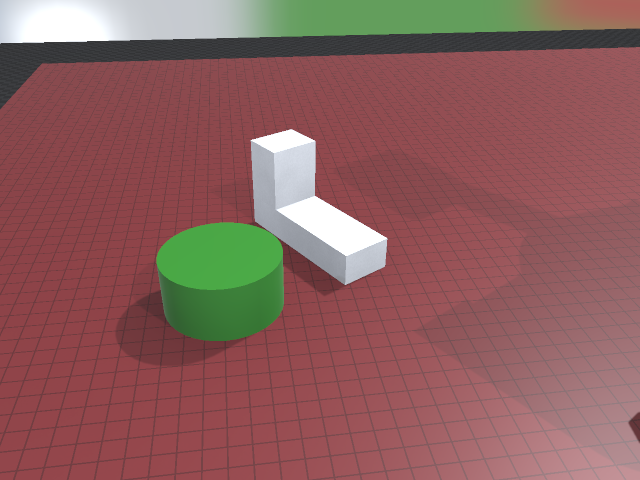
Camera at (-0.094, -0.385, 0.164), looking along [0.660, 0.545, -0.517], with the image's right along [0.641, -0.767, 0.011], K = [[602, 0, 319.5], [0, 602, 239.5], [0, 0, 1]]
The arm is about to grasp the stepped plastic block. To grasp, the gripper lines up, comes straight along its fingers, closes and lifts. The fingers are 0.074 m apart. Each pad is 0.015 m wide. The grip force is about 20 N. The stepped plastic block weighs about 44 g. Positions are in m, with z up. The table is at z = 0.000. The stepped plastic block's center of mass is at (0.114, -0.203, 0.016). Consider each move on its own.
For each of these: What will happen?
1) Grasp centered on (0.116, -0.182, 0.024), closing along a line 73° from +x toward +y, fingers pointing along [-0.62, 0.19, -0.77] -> It's held firmly, and lifts cleanly.
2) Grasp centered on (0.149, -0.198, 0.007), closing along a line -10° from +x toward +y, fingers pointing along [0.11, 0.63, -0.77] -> A finger hits the stepped plastic block on the way in.
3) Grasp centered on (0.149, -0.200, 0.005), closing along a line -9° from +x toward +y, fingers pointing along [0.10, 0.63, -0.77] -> A finger hits the stepped plastic block on the way in.
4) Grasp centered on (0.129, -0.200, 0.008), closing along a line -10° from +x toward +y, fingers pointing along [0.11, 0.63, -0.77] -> It's held firmly, and lifts cleanly.
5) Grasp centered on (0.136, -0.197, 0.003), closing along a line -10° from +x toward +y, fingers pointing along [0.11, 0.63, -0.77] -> A finger hits the table on the way in.
